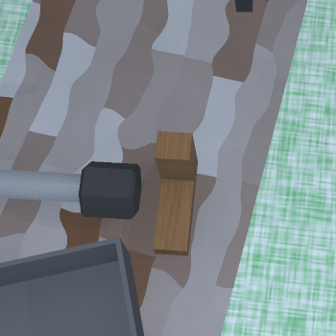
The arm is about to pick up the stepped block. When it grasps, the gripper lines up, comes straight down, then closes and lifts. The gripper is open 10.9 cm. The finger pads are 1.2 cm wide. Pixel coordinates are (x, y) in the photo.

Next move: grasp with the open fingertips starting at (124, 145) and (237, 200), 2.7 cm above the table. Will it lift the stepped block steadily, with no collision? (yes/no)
yes
